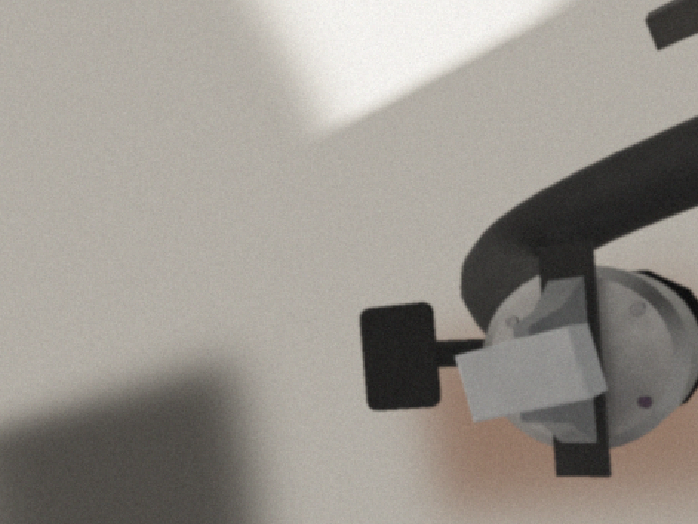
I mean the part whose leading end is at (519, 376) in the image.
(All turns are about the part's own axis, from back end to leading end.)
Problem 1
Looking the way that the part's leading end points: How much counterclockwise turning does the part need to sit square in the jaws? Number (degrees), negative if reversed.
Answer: 11

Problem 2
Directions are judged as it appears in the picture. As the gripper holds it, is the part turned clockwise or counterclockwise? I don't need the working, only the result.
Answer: Counterclockwise

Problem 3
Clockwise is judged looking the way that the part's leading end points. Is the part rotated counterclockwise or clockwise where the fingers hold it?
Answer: Clockwise

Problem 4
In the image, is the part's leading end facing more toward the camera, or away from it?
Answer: Toward

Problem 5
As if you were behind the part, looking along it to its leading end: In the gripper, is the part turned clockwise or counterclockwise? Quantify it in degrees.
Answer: 11° clockwise
